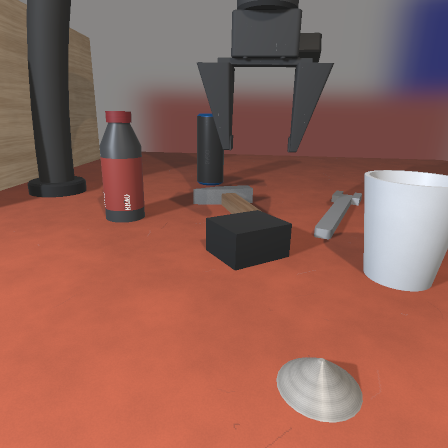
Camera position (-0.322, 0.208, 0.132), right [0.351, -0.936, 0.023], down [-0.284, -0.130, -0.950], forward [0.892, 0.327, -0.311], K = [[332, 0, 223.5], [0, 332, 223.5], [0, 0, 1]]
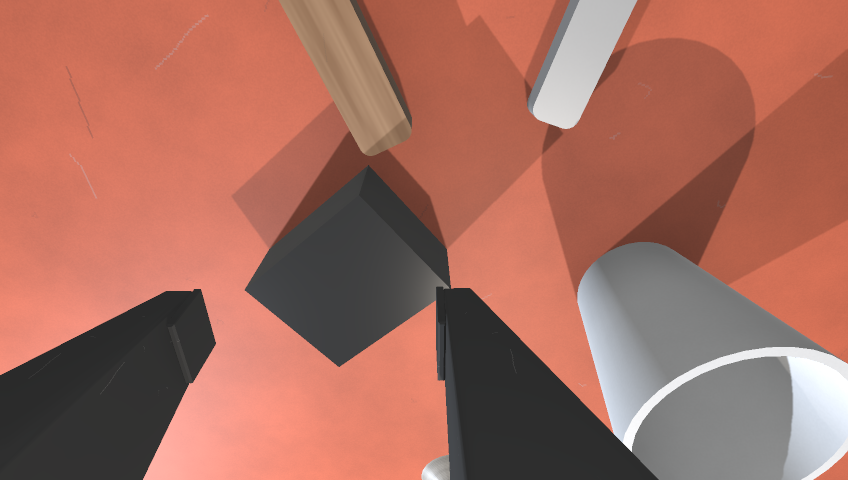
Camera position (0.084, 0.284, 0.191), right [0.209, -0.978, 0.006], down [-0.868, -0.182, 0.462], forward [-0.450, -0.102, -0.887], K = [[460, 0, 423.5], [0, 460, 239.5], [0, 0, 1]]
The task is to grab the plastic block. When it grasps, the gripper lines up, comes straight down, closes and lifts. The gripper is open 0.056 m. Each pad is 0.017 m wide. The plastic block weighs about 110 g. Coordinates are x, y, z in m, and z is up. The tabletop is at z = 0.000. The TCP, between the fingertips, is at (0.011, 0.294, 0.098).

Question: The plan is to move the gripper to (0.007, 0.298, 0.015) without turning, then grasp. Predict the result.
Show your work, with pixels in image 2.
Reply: Open fingertips: (282, 199) and (418, 197)
Their height above the table: 0.015 m
Way in: clear.
The fingers overlap it by 0.020 m from their tips.
They meet a corner or a slope.
That's too steep for friction to hold.
Answer: It slips out as the fingers close.

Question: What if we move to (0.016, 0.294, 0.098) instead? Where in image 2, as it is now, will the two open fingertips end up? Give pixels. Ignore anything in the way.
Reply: (209, 299) and (440, 297)

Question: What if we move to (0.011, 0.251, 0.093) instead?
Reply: (380, 329) and (589, 327)

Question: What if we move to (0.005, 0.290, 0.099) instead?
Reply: (225, 339) and (445, 337)

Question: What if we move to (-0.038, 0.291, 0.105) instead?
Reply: (209, 470) and (407, 468)
